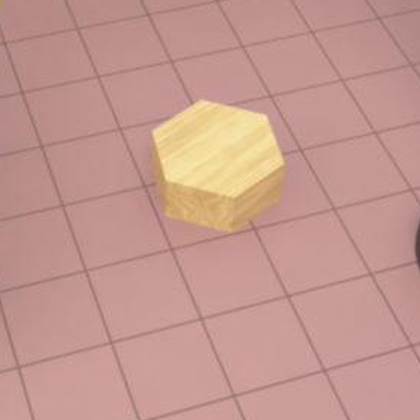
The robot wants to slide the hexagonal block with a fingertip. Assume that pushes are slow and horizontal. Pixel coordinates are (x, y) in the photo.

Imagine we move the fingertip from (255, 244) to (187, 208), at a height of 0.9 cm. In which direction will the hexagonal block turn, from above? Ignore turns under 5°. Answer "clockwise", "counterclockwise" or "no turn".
clockwise
